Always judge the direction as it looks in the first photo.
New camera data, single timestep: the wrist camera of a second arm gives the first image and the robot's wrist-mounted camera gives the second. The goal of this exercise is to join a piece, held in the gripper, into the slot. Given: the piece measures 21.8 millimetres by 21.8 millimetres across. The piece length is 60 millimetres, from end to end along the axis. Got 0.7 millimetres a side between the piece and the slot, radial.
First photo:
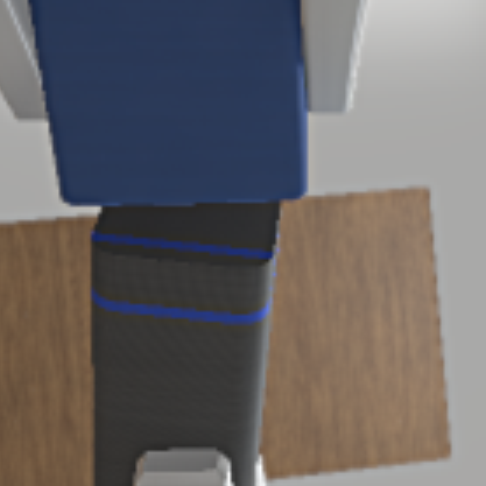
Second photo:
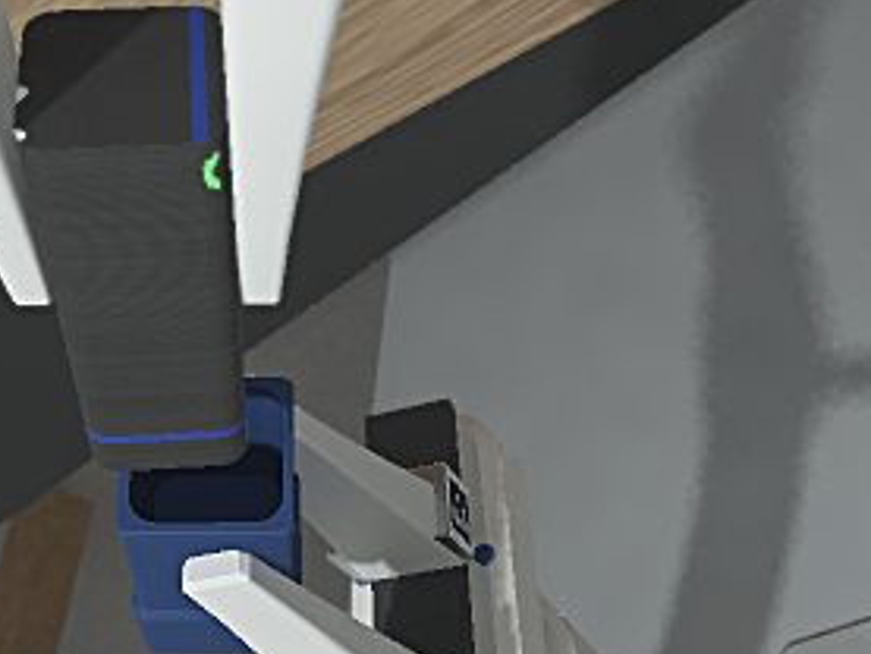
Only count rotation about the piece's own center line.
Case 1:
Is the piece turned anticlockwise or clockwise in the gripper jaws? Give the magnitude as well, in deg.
3° clockwise

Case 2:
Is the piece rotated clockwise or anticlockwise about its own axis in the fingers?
clockwise
